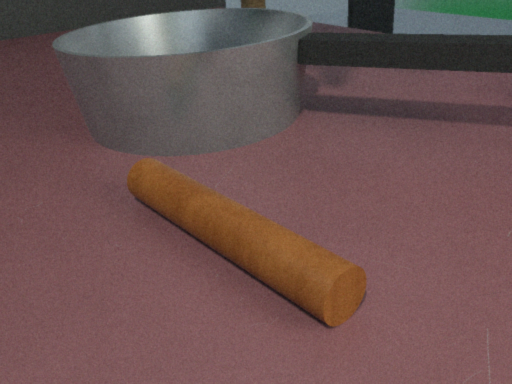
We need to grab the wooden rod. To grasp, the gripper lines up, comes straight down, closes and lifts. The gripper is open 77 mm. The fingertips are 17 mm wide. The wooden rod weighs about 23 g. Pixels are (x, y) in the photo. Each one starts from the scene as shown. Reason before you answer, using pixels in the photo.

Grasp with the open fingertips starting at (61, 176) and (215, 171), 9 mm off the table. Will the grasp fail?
Way in: clear.
The fingers overlap it by 11 mm from their tips.
They only catch its edge, so the first finger pushes it aside.
Answer: Yes.

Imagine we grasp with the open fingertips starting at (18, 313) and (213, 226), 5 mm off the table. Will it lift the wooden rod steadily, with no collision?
Way in: a finger hits the wooden rod at (219, 200).
Answer: No

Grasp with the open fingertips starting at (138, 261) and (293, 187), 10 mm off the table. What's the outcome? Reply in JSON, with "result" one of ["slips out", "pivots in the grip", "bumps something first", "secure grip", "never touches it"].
Way in: clear.
The fingers overlap it by 11 mm from their tips.
Width at the pads: 19 mm
Once gripped, the pads press on it head-on.
Weight: about 23 g
Center of mass: (224, 224), 3 mm horizontally from the middle of where it's gripped
The pads can hold that.
Answer: {"result": "secure grip"}

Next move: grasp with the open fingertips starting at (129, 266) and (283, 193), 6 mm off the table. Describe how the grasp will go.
Way in: clear.
The fingers overlap it by 14 mm from their tips.
Width at the pads: 19 mm
Once gripped, the pads press on it head-on.
Weight: about 23 g
Center of mass: (224, 224), 8 mm horizontally from the middle of where it's gripped
The pads can hold that.
Answer: It's held firmly, and lifts cleanly.

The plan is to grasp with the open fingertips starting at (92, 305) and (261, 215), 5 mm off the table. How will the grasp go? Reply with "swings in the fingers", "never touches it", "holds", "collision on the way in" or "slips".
Way in: clear.
The fingers overlap it by 15 mm from their tips.
Width at the pads: 20 mm
Once gripped, the pads press on it head-on.
Weight: about 23 g
Center of mass: (224, 224), 0 mm horizontally from the middle of where it's gripped
The pads can hold that.
Answer: holds

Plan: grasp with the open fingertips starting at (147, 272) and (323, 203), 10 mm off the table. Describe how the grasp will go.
Way in: clear.
The fingers overlap it by 10 mm from their tips.
Width at the pads: 22 mm
Once gripped, the pads press on it about 5° from head-on.
Weight: about 23 g
Center of mass: (224, 224), 11 mm horizontally from the middle of where it's gripped
The pads can hold that.
Answer: It's held firmly, and lifts cleanly.

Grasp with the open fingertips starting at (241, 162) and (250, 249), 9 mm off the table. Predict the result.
Way in: a finger hits the wooden rod at (268, 227).
Answer: A finger hits the wooden rod on the way in.

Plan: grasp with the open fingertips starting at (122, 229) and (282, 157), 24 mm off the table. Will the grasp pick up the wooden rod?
Way in: clear.
Between the pads: nothing. They close 4 mm short of it.
Answer: No.
